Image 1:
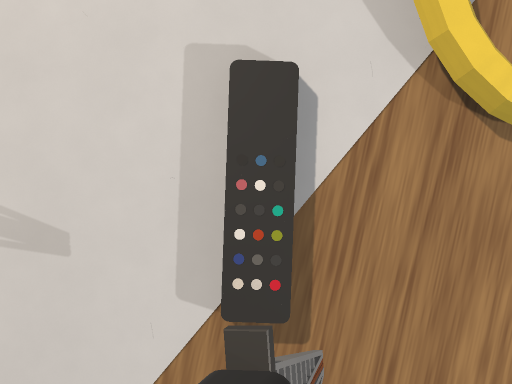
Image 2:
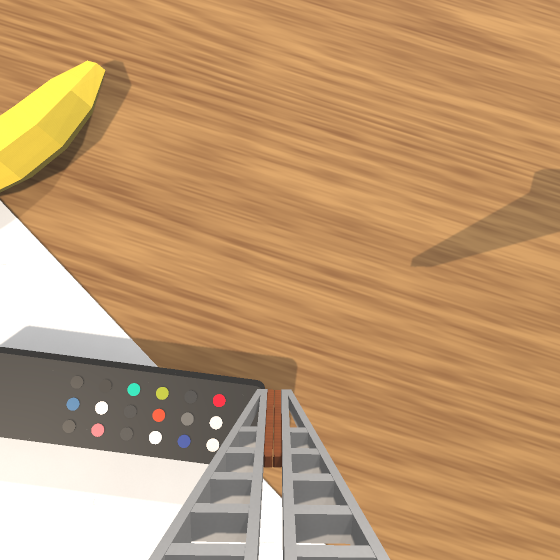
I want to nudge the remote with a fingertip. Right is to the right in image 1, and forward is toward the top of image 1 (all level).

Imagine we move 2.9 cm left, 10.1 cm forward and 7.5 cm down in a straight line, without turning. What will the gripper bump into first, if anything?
The remote
